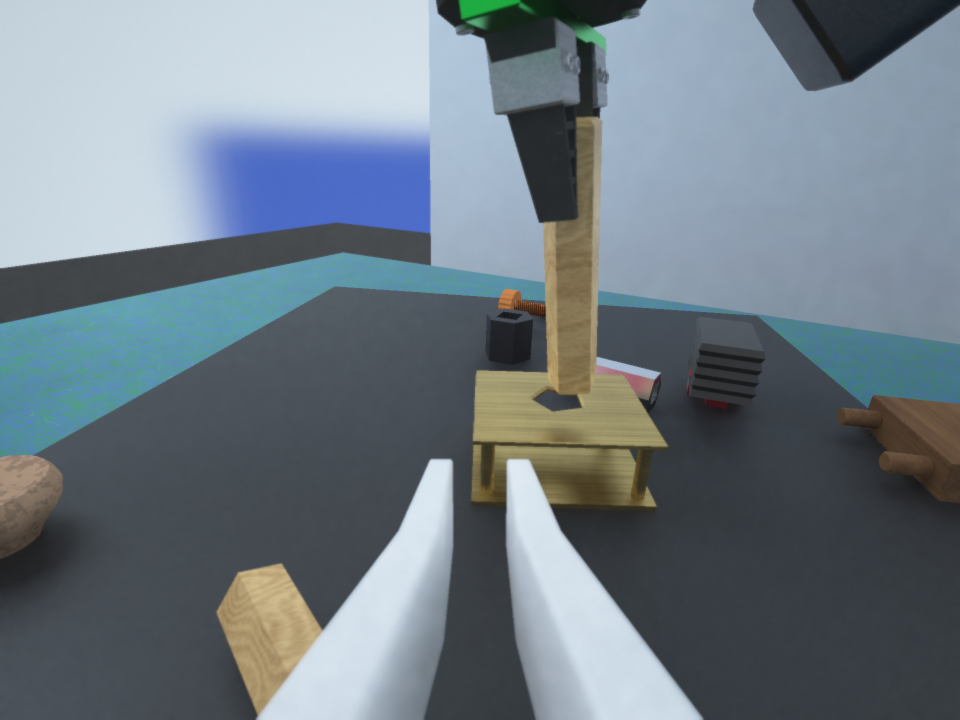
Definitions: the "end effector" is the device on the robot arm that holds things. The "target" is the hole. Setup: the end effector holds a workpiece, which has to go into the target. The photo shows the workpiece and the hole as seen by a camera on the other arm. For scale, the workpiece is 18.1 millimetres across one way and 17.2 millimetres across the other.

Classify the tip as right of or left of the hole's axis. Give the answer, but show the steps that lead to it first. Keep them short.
Tip at (572, 384), hole at (558, 398)
Gap along the axis ≈ 11.6 mm
Pushed straight in, it lands at (569, 411)
Its miss has a component of 12.5 px right
Scale that way ≈ 2.56 px/mm
Offset = 12.5 / 2.56 = 4.9 mm
Answer: right
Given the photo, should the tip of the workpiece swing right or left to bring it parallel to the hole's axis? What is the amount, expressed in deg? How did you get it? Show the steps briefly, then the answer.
Tip at (572, 384)
50 mm back along its center line: (572, 257)
If it were straight, that would be at (586, 251)
The difference has a component of 14.0 px left
At about 3.04 px/mm, that's 14.0 / 3.04 = 4.6 mm
Its back end leans asin(4.6 / 50) = 5° that way, so its tip points right
Answer: left, 5 deg
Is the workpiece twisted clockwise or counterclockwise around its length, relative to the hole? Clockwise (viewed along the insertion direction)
clockwise
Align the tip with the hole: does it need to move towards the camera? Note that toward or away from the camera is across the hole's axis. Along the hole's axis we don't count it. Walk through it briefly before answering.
Tip at (572, 384), hole at (558, 398)
Gap along the axis ≈ 11.6 mm
Pushed straight in, it lands at (569, 411)
Its miss has a component of 12.0 px towards the camera
Scale that way ≈ 1.14 px/mm
Offset = 12.0 / 1.14 = 10.5 mm
Answer: no
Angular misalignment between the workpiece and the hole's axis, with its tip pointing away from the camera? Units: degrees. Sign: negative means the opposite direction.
9
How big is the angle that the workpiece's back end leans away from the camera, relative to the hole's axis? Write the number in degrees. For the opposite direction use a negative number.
-9
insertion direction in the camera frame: [-0.03, 0.93, 0.37]
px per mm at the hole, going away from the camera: 1.1
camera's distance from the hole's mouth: 20.7 cm
